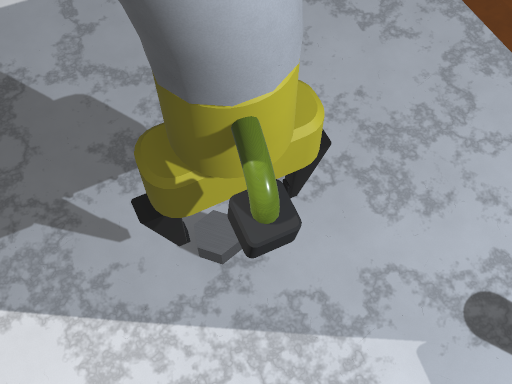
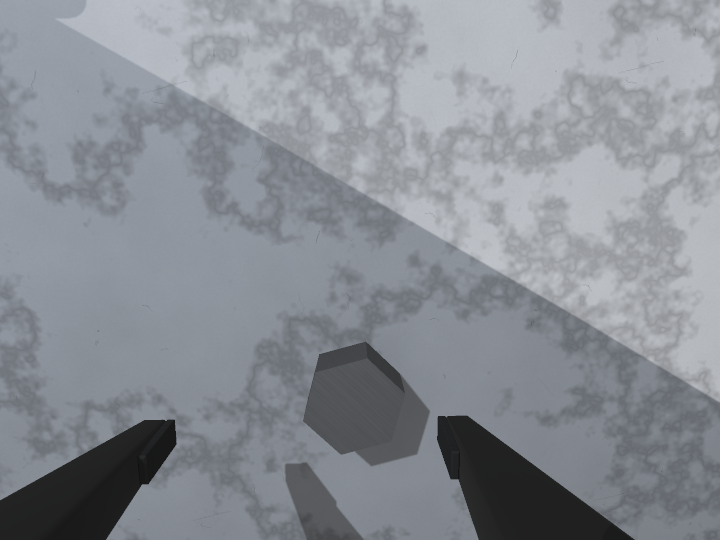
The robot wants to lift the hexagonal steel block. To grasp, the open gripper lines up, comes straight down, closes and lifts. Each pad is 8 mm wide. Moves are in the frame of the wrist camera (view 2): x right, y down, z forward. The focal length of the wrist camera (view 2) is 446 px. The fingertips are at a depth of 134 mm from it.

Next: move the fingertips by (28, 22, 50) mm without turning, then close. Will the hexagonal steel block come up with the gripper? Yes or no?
No
